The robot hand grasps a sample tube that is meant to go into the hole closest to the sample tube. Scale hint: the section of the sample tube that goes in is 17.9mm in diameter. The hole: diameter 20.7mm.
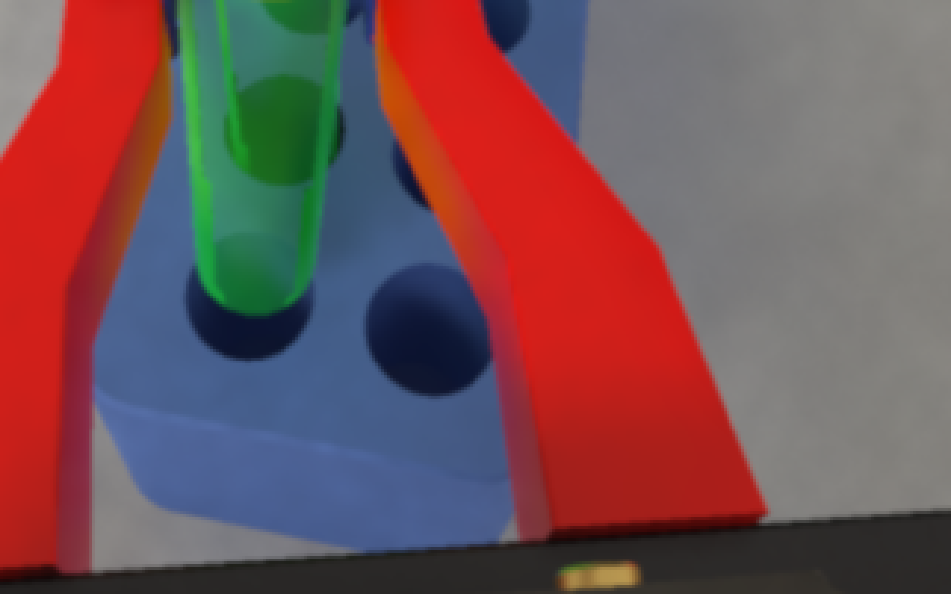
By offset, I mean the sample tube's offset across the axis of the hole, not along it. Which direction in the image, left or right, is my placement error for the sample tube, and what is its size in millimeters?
Right, 1.7 mm

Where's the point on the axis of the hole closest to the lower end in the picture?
(245, 262)

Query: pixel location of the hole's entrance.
(249, 294)

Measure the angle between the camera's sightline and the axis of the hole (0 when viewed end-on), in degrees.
19°

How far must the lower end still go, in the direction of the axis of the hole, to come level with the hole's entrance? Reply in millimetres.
14.6 mm

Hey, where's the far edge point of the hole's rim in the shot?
(242, 232)

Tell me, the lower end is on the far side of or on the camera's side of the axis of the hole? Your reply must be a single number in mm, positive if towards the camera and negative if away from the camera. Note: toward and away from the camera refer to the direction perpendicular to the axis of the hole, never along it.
-0.5

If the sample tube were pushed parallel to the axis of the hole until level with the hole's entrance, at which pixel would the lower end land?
(259, 289)

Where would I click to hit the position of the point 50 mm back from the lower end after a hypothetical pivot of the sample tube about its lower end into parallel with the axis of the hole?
(239, 111)

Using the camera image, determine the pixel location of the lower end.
(256, 257)

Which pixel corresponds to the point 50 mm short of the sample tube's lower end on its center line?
(259, 109)

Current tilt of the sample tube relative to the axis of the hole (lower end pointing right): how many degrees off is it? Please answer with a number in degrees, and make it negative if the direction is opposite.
-3

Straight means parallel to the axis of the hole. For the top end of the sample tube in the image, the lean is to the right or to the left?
right

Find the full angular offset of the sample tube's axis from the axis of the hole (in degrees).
3°
